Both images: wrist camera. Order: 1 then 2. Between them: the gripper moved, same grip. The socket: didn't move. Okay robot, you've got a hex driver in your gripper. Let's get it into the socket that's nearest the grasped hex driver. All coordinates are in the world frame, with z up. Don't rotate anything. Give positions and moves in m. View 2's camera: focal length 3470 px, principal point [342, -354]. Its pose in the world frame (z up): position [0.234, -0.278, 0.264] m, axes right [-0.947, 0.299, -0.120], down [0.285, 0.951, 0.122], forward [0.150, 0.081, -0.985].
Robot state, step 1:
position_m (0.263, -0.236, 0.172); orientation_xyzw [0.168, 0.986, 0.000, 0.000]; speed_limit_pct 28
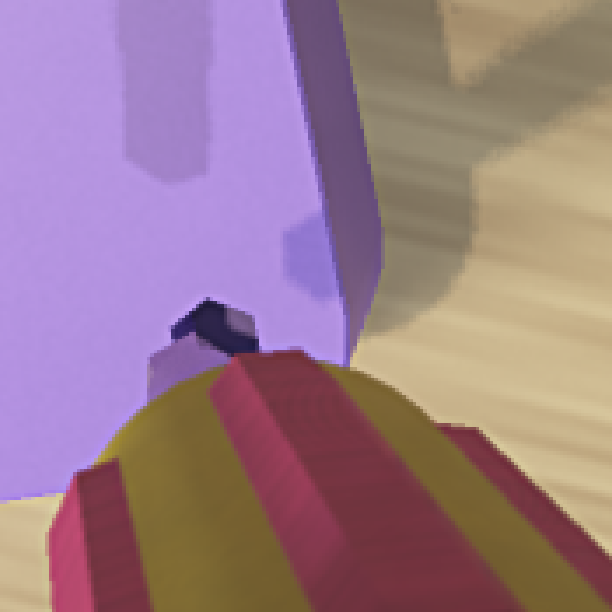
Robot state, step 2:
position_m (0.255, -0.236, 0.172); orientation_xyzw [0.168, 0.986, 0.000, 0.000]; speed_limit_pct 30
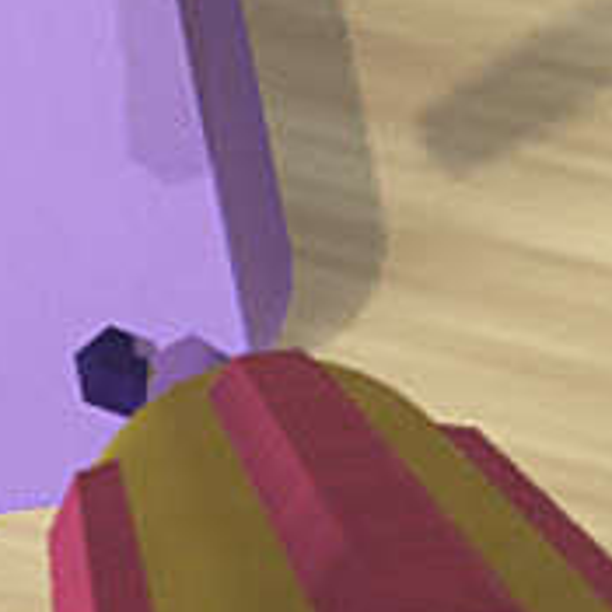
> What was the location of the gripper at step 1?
(0.263, -0.236, 0.172)
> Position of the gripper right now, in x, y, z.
(0.255, -0.236, 0.172)
